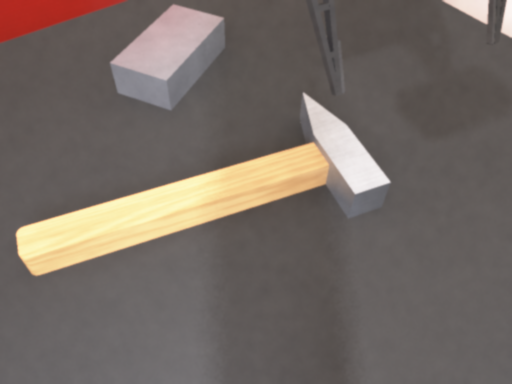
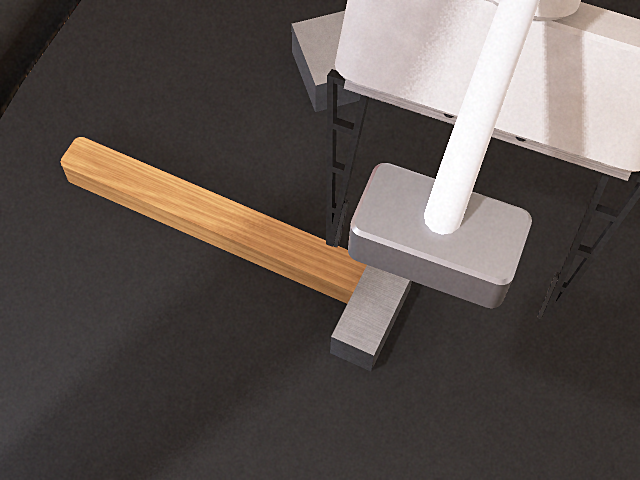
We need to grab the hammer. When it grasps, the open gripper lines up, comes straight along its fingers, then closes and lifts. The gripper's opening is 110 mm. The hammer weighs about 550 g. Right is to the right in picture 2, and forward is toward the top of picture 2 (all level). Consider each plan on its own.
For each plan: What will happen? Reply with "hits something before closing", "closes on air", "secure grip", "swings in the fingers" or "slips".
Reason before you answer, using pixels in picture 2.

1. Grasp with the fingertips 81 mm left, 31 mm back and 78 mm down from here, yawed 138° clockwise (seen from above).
Open fingertips: (193, 417) and (371, 352)
Their height above the table: 18 mm
Way in: a finger hits the hammer at (375, 351).
Answer: hits something before closing

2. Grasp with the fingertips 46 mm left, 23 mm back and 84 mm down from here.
Open fingertips: (256, 342) and (431, 407)
Their height above the table: 12 mm
Way in: clear.
Between the pads: nothing. They close 3 mm to the side of it.
Answer: closes on air
